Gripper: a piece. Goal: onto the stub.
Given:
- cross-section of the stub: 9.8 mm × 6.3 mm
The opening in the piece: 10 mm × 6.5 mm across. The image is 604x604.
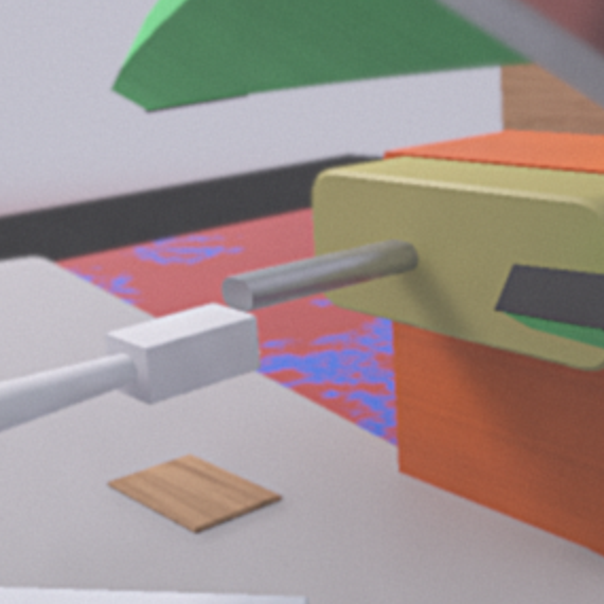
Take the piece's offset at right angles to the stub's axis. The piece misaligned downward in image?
Yes
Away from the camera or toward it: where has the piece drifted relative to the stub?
Away from it
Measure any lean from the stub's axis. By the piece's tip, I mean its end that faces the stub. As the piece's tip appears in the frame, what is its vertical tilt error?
Tip tilted up
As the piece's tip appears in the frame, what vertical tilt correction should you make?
Tip tilted down
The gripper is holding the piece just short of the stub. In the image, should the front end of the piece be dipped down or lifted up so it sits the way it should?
down
